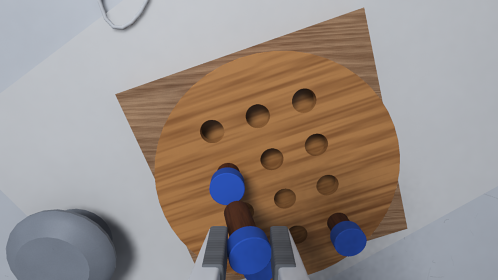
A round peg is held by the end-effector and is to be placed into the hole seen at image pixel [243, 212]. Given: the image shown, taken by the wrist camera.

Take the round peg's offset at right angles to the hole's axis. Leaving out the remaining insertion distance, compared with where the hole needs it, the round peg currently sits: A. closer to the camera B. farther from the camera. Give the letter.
A

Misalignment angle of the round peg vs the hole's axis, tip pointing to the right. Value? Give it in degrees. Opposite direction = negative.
-10

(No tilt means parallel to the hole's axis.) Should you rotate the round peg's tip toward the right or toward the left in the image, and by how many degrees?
Toward the right, 10°

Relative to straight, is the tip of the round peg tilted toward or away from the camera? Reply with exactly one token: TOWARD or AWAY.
TOWARD

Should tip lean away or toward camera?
away
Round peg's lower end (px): [236, 211]
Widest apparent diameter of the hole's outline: 22 px
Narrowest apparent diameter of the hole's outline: 19 px
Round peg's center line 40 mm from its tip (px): [250, 255]
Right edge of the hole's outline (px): [254, 211]
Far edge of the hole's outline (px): [243, 221]
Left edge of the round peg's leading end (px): [223, 213]
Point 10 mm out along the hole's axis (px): [243, 219]
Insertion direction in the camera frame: [-0.04, -0.28, 0.96]
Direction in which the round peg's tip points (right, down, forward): [-0.21, -0.30, 0.93]
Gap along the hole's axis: 28.3 mm
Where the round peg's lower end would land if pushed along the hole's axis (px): [236, 191]
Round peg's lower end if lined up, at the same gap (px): [243, 234]
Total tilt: 10°
